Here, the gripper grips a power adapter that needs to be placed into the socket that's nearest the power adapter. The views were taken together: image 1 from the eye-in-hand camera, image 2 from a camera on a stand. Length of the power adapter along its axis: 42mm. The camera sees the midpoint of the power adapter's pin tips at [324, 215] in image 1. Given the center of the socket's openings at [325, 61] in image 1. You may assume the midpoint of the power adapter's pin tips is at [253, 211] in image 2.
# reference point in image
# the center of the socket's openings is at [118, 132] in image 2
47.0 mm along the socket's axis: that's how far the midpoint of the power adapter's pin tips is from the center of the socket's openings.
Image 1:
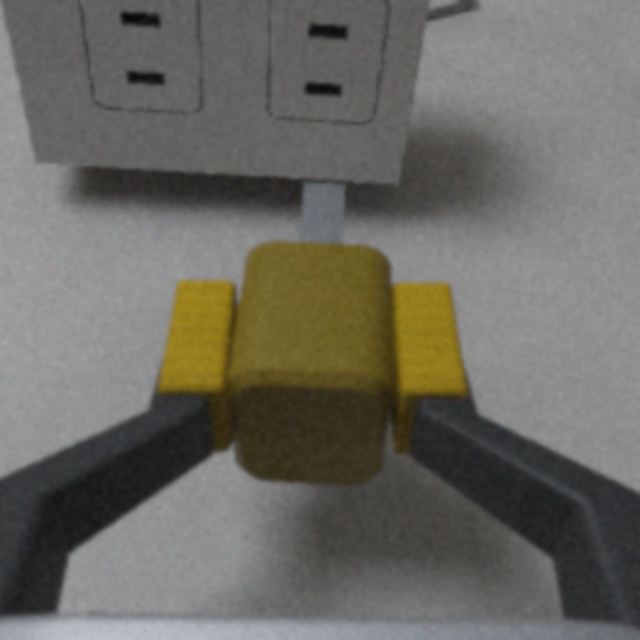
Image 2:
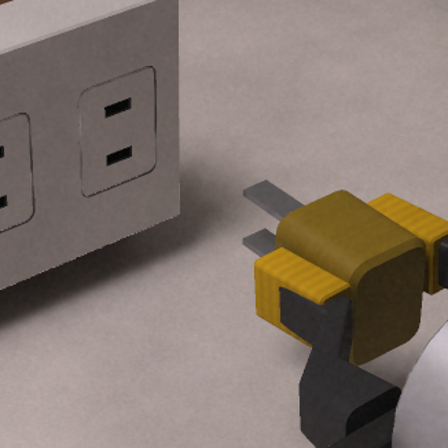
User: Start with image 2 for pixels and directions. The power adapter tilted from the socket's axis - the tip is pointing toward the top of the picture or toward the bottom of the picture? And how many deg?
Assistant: 4 degrees up

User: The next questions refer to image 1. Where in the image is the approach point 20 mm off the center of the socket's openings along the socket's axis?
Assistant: [325, 117]

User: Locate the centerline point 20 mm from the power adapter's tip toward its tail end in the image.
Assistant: [317, 309]

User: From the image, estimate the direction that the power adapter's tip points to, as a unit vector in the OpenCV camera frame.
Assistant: [0.06, -0.76, 0.64]

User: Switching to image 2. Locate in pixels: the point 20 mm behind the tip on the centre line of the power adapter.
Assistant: [314, 254]

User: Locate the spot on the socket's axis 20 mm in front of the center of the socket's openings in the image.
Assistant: [173, 162]

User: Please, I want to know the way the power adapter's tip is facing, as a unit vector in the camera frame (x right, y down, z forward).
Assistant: [-0.52, -0.46, 0.72]

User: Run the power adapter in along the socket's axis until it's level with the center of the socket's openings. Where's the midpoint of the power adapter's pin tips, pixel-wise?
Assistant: [117, 135]

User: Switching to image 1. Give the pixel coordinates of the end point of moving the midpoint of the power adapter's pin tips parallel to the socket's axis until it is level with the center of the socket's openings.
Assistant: [323, 64]
